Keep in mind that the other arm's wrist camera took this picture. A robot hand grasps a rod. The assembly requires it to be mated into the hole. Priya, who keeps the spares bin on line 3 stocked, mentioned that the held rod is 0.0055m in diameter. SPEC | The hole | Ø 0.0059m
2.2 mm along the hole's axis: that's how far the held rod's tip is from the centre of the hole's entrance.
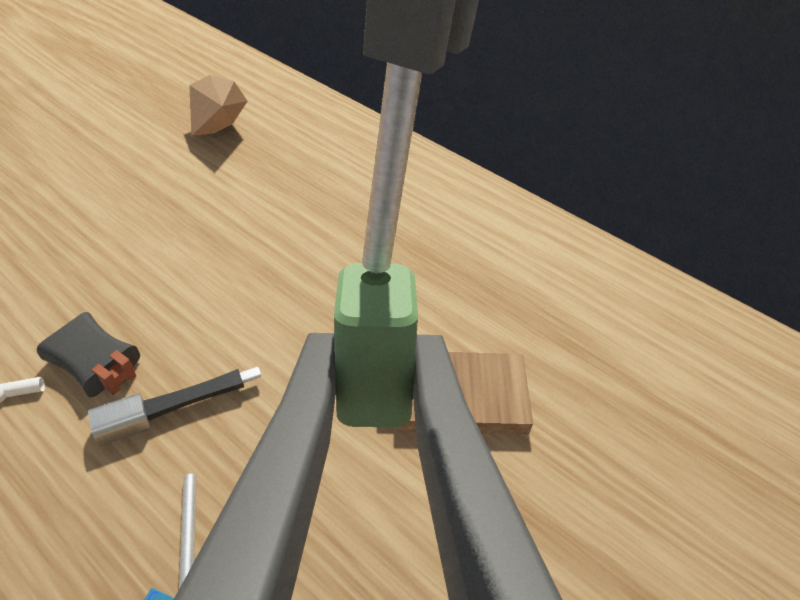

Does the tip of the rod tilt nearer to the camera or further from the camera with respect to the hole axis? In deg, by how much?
further, 6°
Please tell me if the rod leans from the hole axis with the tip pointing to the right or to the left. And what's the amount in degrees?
left, 6°
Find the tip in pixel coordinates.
[375, 267]
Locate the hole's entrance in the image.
[375, 277]
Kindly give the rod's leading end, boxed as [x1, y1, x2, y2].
[365, 261, 385, 273]
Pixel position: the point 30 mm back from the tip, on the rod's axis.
[397, 117]
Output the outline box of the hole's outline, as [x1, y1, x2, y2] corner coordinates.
[360, 269, 390, 285]
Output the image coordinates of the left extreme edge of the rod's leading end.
[365, 266]
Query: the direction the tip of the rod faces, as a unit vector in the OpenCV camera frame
[-0.14, 0.77, 0.63]
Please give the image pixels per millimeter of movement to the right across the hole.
5.2
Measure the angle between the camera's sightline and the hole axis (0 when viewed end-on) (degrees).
59°
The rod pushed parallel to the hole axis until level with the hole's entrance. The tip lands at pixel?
[375, 277]
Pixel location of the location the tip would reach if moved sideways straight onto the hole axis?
[376, 267]
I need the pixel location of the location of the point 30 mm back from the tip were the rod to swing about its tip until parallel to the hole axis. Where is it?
[378, 109]
